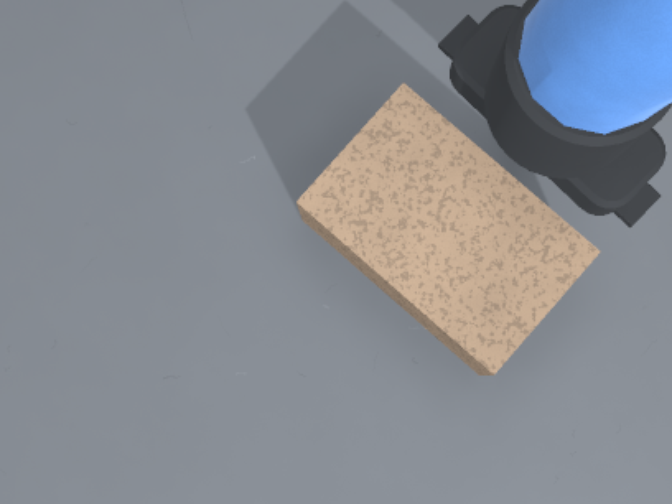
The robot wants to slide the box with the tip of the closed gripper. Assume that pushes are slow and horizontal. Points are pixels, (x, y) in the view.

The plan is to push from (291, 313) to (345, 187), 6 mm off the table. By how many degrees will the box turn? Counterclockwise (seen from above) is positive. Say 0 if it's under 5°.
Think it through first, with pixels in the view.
In the view, it goes mostly up.
The center of mass is at (443, 235). Projected to the push's height, it's at (439, 240).
The push's line passes left of the center of mass.
Pushing up, left of the center of mass, turns it clockwise.
Answer: -26
